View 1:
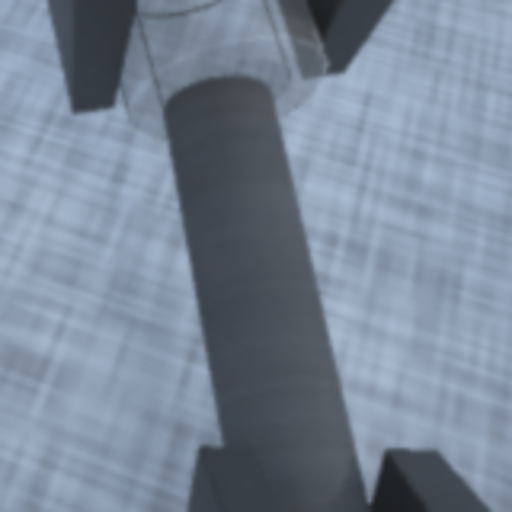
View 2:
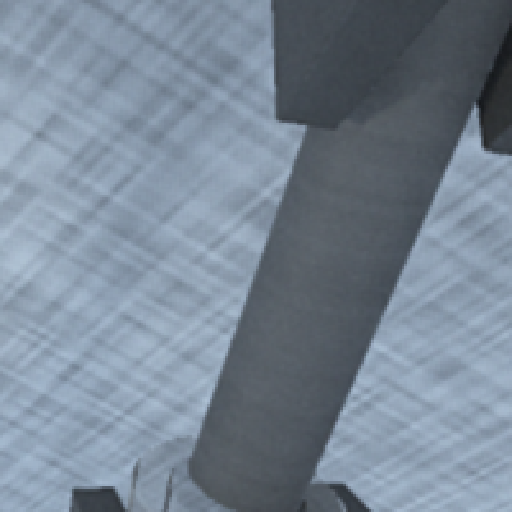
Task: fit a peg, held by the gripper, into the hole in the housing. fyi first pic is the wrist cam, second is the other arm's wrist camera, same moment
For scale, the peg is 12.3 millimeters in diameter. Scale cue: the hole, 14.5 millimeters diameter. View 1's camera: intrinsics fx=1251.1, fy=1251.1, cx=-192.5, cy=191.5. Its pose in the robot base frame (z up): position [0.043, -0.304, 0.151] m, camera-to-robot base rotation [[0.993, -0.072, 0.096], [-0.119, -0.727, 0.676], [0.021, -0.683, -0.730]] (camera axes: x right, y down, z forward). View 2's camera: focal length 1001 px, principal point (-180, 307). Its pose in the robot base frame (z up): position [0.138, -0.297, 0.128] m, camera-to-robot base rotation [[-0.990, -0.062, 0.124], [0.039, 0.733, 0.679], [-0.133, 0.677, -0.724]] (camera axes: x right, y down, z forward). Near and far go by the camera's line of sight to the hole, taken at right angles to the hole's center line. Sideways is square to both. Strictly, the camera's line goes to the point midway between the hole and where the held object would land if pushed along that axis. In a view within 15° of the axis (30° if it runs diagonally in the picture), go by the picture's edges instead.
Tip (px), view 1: (217, 105)
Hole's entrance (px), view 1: (226, 94)
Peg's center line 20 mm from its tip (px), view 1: (249, 261)
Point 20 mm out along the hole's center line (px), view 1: (275, 252)
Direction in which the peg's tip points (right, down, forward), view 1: [-0.01, -0.87, 0.49]
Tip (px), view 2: (244, 481)
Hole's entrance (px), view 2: (236, 491)
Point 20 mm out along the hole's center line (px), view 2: (274, 335)
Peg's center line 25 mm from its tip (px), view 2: (320, 286)
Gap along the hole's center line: 0.7 mm
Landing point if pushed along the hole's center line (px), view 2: (242, 486)
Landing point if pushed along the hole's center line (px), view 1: (215, 99)
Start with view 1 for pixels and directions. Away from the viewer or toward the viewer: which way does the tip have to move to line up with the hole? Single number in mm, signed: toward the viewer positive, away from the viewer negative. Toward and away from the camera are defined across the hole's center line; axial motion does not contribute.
0.6
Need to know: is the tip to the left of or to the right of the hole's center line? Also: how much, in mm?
1.3 mm left
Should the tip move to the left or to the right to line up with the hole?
Right
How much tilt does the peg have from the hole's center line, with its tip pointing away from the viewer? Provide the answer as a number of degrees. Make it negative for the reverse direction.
4
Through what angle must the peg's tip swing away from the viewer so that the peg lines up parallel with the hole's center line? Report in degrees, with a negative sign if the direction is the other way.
-4
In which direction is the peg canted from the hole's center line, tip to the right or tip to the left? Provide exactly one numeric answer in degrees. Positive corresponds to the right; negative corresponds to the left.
4
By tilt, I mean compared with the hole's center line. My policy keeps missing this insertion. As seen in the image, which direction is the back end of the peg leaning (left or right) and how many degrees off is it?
Left, 4 degrees
